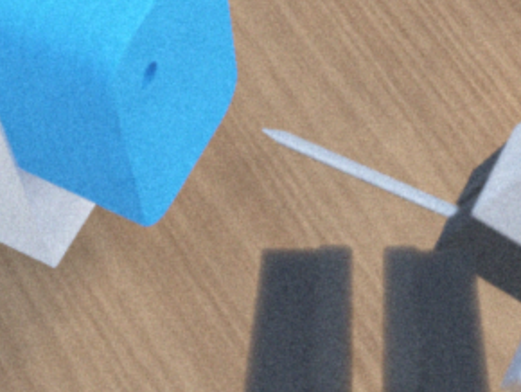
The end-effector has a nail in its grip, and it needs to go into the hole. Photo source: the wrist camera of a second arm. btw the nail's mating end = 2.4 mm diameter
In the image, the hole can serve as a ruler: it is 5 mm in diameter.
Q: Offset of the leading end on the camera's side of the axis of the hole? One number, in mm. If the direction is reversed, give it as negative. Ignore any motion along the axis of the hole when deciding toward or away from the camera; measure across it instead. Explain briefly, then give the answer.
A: Leading end at [262, 129], hole at [149, 75]
Gap along the axis ≈ 21.7 mm
Pushed straight in, it lands at [146, 78]
Its miss has a component of 1.4 px toward the camera
Scale that way ≈ 2.02 px/mm
Offset = 1.4 / 2.02 = 0.7 mm
Answer: 0.7
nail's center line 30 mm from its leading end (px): [430, 203]
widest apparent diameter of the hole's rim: 30 px
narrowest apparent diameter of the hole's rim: 10 px
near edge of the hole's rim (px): [144, 73]
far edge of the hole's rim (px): [153, 77]
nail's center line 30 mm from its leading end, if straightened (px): [430, 203]
